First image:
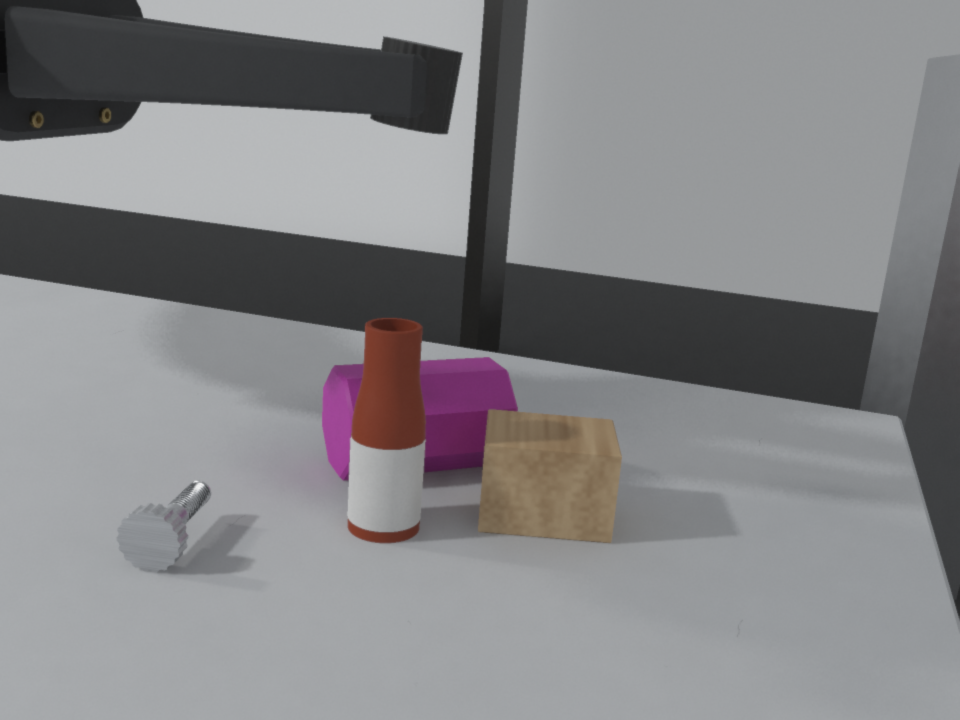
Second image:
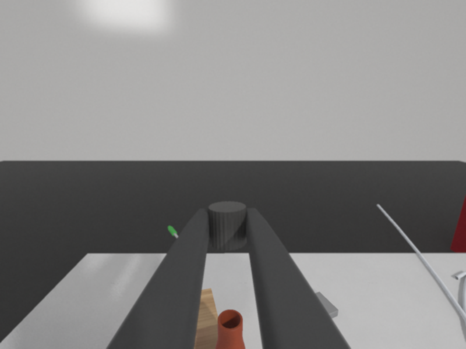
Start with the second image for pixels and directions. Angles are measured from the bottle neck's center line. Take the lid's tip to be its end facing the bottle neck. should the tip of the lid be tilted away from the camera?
yes
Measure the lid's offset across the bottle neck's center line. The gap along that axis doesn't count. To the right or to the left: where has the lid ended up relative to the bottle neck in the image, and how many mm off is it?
To the left, 1.2 mm
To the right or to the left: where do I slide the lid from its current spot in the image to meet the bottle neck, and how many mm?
To the right, 1.2 mm
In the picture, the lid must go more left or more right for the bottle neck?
More right
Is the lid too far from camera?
Yes
